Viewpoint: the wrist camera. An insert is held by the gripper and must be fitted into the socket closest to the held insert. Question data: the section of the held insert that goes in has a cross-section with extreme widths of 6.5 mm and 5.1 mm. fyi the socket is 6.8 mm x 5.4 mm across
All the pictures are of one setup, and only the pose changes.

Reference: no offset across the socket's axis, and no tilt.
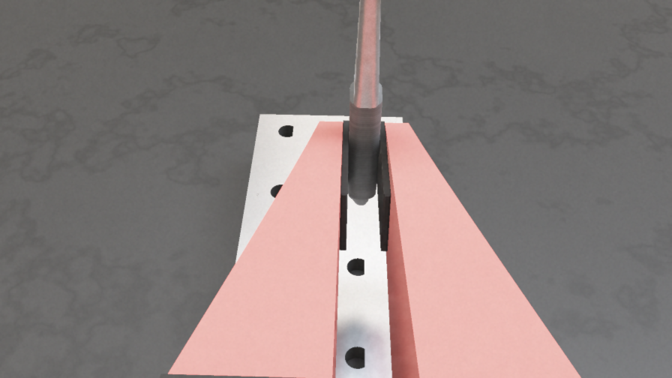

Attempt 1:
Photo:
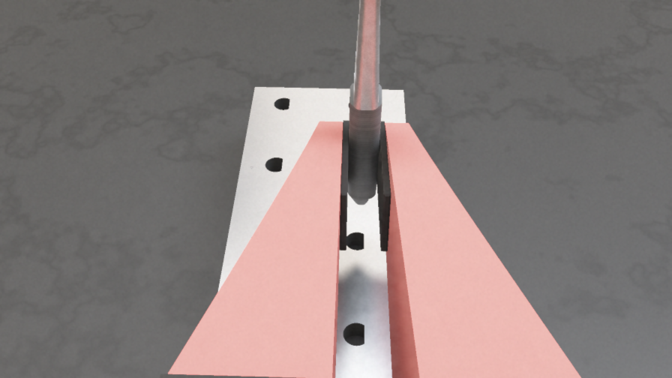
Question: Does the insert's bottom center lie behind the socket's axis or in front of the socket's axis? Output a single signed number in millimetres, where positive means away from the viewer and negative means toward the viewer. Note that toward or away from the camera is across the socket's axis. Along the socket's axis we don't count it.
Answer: 1.9

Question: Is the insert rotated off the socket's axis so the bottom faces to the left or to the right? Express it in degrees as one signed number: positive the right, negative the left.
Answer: 0

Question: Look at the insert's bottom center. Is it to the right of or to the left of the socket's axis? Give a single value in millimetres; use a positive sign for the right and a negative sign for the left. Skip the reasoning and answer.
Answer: 0.6

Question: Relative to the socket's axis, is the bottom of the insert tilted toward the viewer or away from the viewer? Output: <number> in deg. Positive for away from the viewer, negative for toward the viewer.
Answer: 1

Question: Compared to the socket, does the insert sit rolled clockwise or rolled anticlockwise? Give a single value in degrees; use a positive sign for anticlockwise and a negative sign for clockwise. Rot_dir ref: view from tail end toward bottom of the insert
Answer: 0

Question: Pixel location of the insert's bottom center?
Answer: [361, 200]

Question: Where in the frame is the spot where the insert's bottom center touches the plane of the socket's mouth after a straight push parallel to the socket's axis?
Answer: [359, 236]

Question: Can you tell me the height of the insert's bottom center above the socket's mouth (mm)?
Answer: 14.9 mm

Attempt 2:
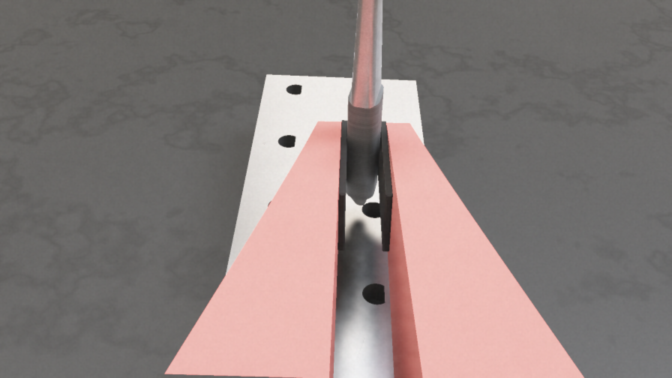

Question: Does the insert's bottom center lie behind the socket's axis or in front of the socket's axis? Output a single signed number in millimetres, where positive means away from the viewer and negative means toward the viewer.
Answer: -1.3

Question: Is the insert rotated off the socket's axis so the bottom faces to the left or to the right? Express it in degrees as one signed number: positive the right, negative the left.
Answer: 1

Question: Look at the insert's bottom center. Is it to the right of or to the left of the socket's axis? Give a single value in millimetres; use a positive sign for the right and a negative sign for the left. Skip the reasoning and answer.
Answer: -3.7

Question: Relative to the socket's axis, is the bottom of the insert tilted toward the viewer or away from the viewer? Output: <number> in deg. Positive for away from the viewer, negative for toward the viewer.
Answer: 6

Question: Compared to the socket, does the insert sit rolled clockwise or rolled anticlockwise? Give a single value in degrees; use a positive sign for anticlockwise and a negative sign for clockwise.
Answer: -12

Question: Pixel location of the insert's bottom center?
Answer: [361, 200]

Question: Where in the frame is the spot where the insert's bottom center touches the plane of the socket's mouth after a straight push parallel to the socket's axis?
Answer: [360, 211]

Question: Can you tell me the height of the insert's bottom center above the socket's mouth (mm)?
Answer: 4.0 mm
